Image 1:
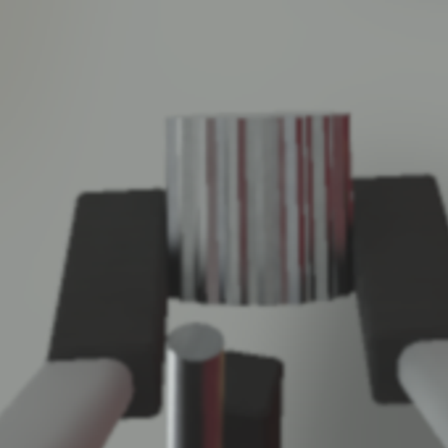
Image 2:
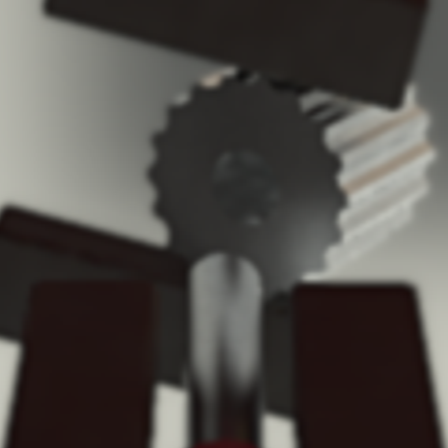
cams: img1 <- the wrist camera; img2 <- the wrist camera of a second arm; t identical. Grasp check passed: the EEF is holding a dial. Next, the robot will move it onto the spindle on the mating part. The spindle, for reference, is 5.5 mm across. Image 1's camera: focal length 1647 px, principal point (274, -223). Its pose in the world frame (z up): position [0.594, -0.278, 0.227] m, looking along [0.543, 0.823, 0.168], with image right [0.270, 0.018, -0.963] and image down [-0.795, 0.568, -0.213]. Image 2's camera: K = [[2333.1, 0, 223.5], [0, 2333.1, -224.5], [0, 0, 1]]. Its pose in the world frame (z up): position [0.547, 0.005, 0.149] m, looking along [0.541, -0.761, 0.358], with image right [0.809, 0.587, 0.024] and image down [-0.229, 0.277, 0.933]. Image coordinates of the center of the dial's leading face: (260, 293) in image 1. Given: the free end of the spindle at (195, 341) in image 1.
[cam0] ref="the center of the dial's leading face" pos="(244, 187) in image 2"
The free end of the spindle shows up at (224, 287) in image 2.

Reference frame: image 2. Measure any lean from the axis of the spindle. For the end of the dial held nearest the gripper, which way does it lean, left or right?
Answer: right
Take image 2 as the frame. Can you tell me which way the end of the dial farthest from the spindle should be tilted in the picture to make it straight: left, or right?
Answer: Left
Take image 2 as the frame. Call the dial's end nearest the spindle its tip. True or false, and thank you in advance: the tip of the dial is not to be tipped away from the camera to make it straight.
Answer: False
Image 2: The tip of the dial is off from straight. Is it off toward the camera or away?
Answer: toward
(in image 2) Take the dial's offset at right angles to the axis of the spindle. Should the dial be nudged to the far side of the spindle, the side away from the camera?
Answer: Yes
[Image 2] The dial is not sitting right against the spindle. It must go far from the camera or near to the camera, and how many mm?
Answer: Far from the camera, by 5.8 mm.
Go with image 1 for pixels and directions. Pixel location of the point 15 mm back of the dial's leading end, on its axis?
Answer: (257, 131)
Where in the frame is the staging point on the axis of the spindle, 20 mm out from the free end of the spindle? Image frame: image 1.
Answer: (197, 158)
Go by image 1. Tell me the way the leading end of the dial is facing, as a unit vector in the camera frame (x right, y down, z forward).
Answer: [0.02, 0.98, -0.17]
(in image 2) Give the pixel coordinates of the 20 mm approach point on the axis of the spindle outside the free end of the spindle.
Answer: (224, 179)
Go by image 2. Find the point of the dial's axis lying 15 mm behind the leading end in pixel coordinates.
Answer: (327, 145)
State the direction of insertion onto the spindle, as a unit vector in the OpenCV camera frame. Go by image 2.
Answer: [0.00, 0.24, -0.97]
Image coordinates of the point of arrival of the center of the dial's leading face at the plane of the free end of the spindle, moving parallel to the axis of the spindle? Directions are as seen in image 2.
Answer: (245, 216)
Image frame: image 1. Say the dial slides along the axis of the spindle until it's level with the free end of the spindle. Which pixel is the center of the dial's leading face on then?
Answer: (259, 339)
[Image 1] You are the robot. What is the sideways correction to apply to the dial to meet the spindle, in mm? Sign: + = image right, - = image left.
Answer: -6.0 mm
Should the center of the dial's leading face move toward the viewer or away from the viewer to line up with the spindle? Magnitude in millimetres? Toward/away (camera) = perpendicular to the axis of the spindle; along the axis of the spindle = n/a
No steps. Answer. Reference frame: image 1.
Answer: Toward, 0.3 mm
